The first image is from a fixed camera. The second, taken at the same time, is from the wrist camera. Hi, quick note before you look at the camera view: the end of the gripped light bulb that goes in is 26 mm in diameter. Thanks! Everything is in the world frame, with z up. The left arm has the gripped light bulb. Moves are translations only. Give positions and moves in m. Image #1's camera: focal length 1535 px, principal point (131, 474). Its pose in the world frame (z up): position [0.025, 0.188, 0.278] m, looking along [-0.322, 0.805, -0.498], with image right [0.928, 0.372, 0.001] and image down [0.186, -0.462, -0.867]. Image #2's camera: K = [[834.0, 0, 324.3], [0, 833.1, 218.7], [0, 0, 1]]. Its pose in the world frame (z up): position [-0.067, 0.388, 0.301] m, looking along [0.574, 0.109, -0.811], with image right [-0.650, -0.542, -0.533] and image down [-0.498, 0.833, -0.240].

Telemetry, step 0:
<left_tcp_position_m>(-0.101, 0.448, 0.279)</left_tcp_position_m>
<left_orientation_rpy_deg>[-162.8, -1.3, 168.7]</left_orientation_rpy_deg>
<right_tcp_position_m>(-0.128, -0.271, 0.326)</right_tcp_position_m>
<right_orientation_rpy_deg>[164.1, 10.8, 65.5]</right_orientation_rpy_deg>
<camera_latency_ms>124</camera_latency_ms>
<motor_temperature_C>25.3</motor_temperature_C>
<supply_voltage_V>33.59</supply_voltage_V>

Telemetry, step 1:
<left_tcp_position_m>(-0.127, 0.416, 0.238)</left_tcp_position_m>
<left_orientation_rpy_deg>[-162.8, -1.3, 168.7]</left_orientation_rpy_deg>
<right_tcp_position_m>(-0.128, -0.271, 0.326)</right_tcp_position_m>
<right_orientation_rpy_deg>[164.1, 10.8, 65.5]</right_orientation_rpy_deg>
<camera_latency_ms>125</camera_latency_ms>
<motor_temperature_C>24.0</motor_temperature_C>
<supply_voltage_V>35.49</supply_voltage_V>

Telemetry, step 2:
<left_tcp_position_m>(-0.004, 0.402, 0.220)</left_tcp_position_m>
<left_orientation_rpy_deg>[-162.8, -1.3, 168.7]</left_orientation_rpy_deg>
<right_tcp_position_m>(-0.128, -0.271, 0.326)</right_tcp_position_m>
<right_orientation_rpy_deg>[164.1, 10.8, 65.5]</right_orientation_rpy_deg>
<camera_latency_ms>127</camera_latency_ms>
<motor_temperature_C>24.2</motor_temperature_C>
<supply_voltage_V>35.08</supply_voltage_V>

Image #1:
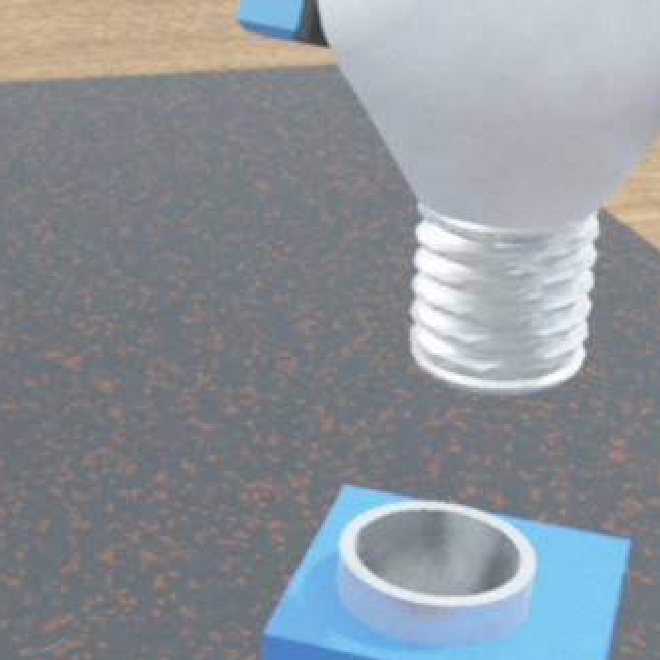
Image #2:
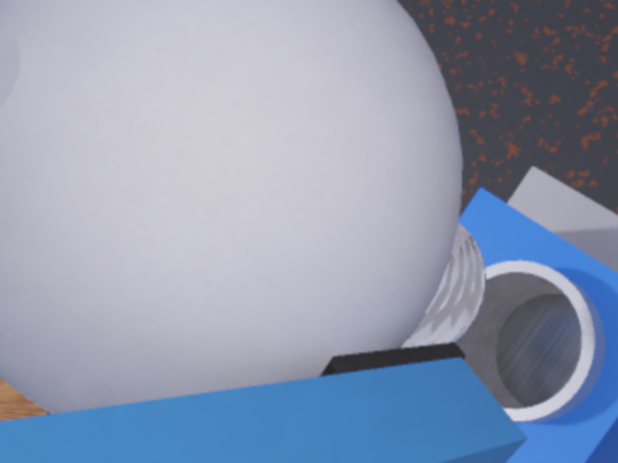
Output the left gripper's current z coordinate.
0.220

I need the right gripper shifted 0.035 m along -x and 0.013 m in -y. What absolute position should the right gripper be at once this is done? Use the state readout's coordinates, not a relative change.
(-0.163, -0.284, 0.326)

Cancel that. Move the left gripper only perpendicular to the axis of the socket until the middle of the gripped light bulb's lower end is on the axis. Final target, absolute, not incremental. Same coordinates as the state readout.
(-0.010, 0.404, 0.220)
